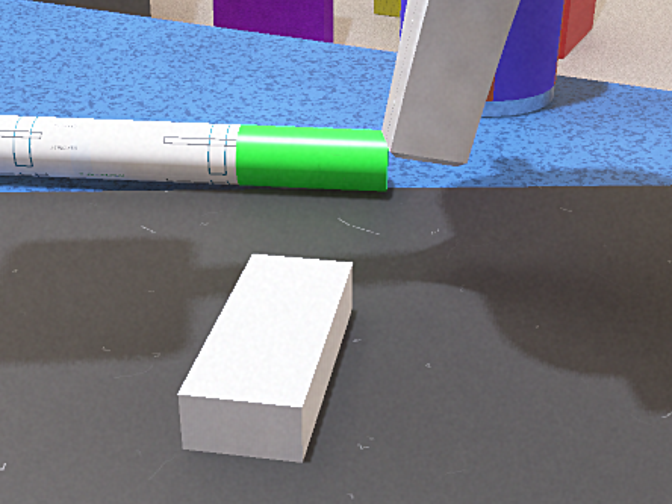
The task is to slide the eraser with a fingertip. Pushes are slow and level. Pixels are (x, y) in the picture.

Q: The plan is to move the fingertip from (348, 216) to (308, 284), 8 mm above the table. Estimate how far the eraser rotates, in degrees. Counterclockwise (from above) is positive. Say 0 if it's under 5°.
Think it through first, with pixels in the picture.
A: In the picture, it goes mostly down.
The center of mass is at (275, 347). Projected to the push's height, it's at (274, 339).
The push's line passes through the center of mass.
Pushing down, through the center of mass, slides it with almost no turn.
Answer: 0
